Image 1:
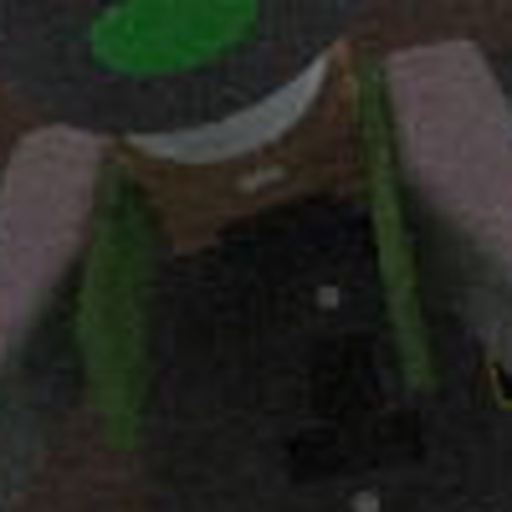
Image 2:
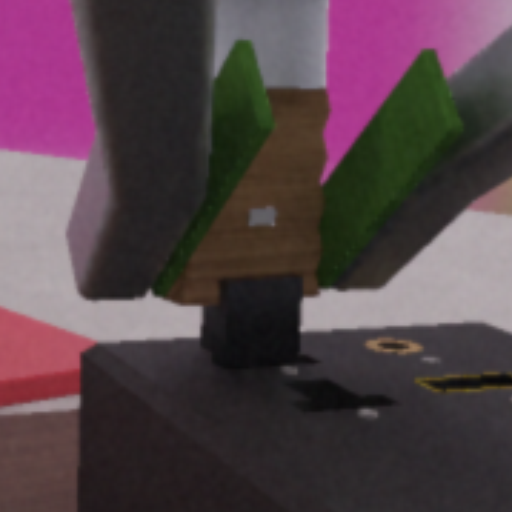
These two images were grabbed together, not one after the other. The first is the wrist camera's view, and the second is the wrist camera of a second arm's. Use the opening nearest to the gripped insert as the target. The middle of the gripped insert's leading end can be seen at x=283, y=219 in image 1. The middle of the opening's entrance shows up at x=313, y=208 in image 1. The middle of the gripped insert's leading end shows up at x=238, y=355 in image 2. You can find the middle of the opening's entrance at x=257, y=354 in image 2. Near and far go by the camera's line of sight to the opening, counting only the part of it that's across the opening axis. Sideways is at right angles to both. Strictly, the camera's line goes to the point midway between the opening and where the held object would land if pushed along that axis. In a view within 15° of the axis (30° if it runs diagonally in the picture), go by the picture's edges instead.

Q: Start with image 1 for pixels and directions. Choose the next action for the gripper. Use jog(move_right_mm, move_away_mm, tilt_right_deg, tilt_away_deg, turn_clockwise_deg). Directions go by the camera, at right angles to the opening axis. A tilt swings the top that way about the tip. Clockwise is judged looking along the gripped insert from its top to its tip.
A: jog(2.8, -0.1, 0, 0, 8)

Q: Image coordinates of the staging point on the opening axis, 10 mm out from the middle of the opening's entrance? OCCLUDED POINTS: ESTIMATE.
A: x=295, y=164

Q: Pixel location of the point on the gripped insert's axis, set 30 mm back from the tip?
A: x=218, y=75

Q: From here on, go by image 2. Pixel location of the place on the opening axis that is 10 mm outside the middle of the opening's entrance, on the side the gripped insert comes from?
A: x=261, y=273

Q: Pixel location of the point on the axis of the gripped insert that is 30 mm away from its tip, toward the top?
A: x=250, y=103

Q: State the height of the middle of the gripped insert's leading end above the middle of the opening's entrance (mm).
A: 0 mm

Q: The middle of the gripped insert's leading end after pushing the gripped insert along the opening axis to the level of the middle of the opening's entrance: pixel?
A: x=238, y=356

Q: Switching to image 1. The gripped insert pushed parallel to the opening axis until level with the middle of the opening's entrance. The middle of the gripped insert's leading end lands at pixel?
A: x=284, y=220
